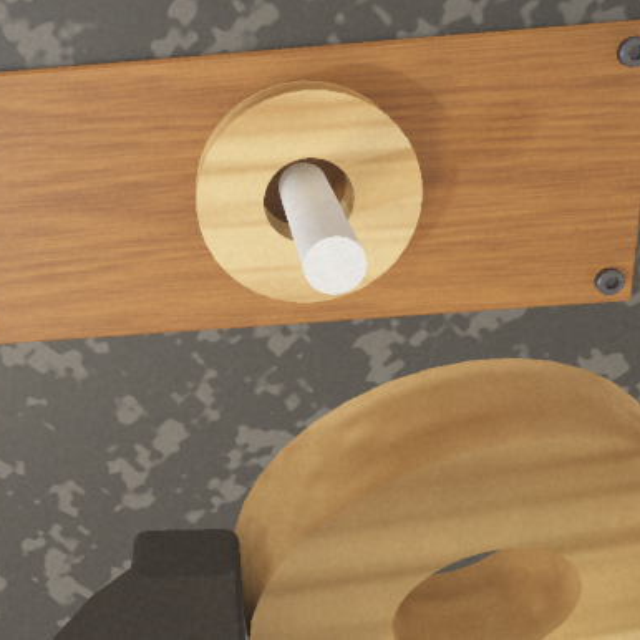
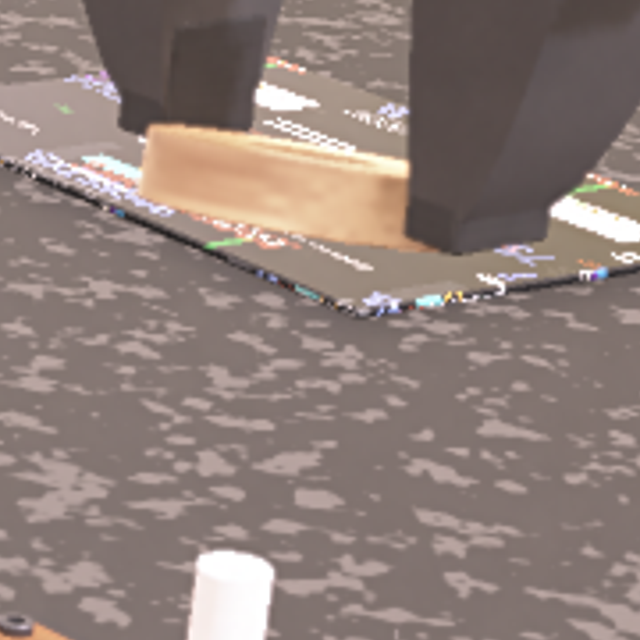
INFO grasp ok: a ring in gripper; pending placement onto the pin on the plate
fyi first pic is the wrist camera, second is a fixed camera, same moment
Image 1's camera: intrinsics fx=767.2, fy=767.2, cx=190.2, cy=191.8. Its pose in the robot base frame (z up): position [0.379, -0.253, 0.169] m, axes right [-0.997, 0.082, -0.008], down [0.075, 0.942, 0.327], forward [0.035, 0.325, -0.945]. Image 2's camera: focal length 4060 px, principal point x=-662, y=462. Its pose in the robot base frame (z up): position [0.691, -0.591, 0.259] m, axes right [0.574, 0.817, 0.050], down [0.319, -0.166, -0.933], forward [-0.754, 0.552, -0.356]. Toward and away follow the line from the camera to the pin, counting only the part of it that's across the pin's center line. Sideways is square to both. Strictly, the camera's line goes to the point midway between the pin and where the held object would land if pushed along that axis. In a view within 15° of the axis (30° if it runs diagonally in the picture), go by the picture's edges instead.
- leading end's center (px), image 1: x=446, y=520
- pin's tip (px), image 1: x=335, y=265
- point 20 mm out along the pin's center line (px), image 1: x=362, y=332
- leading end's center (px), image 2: x=299, y=223
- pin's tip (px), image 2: x=235, y=566
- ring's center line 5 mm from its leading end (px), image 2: x=307, y=184
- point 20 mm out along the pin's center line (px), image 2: x=255, y=423
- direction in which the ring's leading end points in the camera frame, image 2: [-0.15, 0.97, 0.17]
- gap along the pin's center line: 45 mm
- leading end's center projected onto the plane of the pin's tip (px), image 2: x=253, y=550
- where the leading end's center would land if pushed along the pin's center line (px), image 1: x=355, y=303
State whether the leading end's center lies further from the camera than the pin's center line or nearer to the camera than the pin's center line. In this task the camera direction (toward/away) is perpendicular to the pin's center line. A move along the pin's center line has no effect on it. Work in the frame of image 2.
further
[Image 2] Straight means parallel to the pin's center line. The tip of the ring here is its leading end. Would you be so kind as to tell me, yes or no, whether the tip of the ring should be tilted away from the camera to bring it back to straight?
Yes
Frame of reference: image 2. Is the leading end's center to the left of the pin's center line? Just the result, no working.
no
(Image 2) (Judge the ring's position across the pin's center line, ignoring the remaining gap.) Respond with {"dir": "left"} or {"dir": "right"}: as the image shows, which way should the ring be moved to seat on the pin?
{"dir": "left"}
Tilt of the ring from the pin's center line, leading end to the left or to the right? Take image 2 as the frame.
left
